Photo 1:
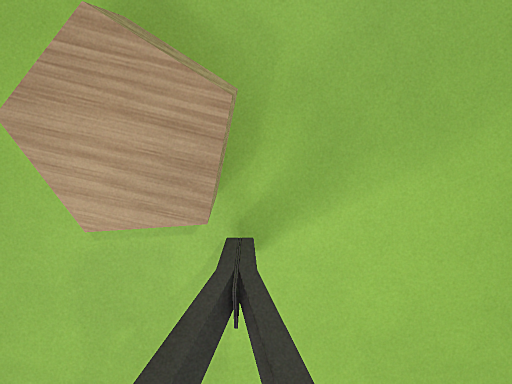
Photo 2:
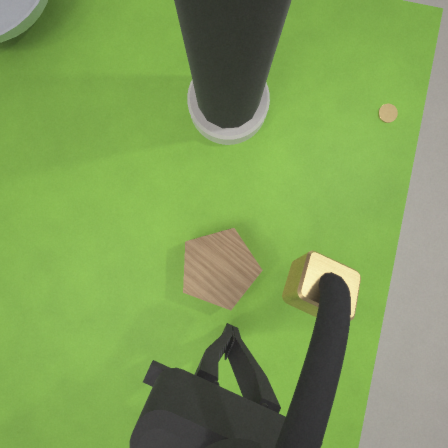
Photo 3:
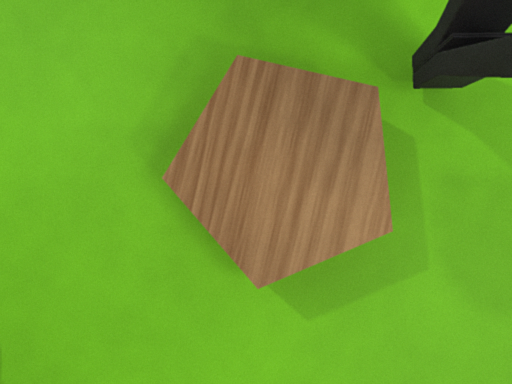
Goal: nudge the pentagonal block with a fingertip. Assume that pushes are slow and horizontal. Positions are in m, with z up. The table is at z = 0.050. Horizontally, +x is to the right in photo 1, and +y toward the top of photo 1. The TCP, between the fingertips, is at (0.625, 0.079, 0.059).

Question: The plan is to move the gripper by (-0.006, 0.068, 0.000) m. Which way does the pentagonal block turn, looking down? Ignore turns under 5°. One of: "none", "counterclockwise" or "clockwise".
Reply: counterclockwise

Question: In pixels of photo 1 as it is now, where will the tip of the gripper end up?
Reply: (224, 122)

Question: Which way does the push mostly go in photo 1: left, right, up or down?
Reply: up
